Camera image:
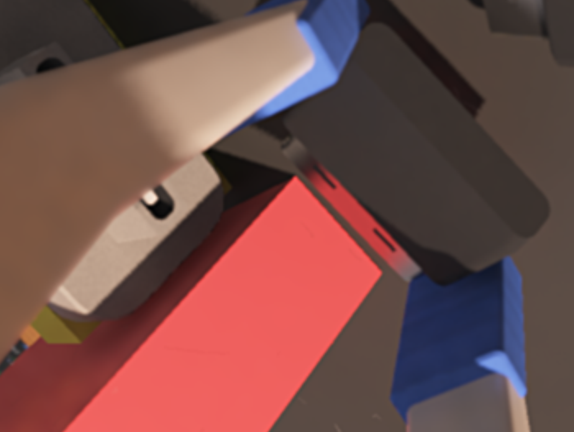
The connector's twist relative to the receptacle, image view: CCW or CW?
CW
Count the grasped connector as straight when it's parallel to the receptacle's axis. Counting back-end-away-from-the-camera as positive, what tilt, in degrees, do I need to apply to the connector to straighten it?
15 degrees
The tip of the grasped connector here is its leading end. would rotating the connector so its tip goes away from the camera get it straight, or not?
no
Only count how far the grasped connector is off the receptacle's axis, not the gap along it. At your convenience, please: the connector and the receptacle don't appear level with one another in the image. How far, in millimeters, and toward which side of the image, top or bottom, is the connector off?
Toward the bottom, 21 mm
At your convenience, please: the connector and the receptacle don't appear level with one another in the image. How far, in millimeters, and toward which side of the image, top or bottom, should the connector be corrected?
Toward the top, 21 mm
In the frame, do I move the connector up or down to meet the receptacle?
up
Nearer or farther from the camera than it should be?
farther
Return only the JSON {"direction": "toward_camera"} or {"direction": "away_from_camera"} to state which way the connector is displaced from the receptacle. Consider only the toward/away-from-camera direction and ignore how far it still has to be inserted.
{"direction": "away_from_camera"}
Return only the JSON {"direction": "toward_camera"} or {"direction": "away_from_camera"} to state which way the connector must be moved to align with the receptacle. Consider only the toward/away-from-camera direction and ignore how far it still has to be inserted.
{"direction": "toward_camera"}
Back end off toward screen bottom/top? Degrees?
Toward screen top, 15°
